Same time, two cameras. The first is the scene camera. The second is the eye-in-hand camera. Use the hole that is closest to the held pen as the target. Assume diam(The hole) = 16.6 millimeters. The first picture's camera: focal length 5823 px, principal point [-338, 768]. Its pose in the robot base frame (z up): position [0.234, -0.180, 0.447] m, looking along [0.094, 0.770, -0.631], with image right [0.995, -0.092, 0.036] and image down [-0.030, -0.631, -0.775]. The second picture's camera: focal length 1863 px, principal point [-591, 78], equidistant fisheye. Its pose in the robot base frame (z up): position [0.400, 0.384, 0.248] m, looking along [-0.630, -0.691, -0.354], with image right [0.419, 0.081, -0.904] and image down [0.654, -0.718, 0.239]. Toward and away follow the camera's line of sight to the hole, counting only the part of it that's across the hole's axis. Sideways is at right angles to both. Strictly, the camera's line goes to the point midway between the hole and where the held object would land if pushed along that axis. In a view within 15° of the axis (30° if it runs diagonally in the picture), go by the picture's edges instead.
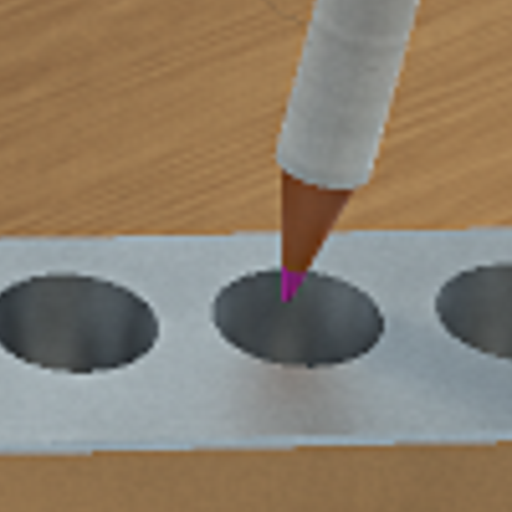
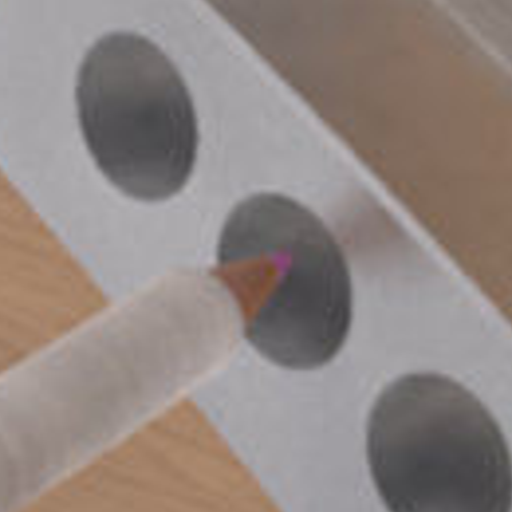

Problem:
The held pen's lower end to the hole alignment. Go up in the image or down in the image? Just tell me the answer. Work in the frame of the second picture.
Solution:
Down
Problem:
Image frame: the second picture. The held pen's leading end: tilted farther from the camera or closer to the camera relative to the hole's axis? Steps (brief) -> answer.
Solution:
Leading end at [289, 256]
30 mm back along its center line: [87, 391]
If it were straight, that would be at [41, 368]
The difference has a component of 29.2 px closer to the camera
At about 7.67 px/mm, that's 29.2 / 7.67 = 3.8 mm
Its rear end leans asin(3.8 / 30) = 7° that way, so its leading end points farther from the camera
So: Farther
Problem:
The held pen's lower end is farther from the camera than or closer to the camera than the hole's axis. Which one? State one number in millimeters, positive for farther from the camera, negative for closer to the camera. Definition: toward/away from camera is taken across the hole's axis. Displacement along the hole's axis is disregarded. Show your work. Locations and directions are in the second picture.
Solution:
The second picture: leading end at [289, 256], hole at [282, 282]
The first picture: leading end at [285, 299], hole at [297, 317]
Let g be the gap along the axis, d the offset away from the second picture's camera, and s the offset downward in the second picture
s ≈ -1.8 mm
In the second picture it looks -1.4 mm out along the axis: 0.72 g + 0.7 d + 0.01 s = -1.4
In the first picture it looks 1.6 mm out along the axis: 0.83 g - 0.55 d - 0.11 s = 1.6
Solving: g = 0.2 mm, d = -2.2 mm
So: -2.2
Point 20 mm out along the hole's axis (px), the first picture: [320, 142]
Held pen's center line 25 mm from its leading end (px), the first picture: [348, 71]
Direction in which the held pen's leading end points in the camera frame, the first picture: [-0.18, 0.81, 0.55]
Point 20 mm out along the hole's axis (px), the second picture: [126, 355]
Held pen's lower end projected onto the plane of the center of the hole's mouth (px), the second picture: [290, 255]
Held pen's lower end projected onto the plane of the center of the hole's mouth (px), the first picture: [285, 301]
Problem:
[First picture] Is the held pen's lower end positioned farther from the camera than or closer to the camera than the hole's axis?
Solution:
Farther
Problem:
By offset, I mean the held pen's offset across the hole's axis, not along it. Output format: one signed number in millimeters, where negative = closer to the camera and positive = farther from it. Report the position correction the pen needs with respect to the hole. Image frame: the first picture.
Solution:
-2.6
